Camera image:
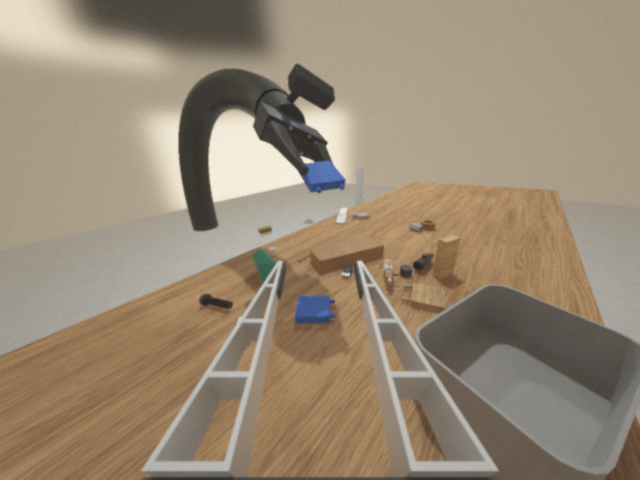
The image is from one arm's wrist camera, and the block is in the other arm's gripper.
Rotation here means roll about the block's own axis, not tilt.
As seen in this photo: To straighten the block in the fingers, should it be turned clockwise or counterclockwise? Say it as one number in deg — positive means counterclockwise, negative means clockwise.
-24
